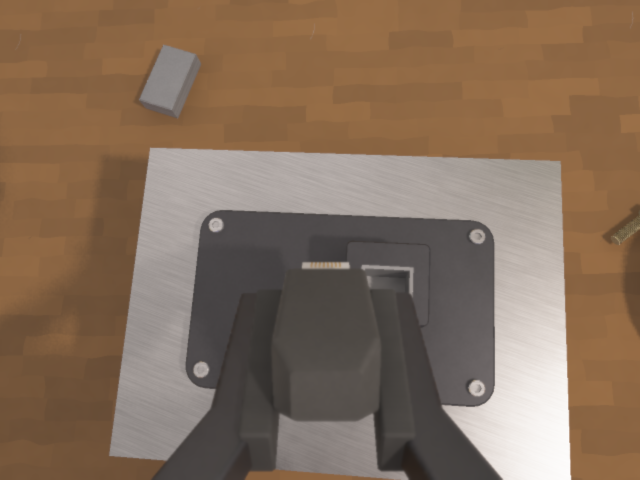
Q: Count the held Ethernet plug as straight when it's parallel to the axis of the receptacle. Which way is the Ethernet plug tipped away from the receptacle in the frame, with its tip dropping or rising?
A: rising
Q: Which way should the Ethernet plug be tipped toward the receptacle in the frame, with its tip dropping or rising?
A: dropping
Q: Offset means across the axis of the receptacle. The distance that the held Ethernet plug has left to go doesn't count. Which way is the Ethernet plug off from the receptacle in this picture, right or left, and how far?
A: Left, 16.0 mm
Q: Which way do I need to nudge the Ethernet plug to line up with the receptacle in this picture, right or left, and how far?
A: Right, 16.0 mm
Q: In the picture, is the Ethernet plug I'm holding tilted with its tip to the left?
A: Yes
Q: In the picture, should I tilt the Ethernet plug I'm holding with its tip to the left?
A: No
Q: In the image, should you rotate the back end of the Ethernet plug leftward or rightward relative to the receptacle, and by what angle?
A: Leftward, 3°
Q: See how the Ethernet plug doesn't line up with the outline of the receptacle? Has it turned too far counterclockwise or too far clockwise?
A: counterclockwise
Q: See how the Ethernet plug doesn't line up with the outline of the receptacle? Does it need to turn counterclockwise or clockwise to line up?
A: clockwise
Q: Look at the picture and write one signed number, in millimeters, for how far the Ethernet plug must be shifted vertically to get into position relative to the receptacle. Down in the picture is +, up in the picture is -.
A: +0.6 mm
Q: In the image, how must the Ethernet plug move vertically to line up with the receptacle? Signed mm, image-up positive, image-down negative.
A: -0.6 mm
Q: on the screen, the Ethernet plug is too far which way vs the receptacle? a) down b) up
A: b
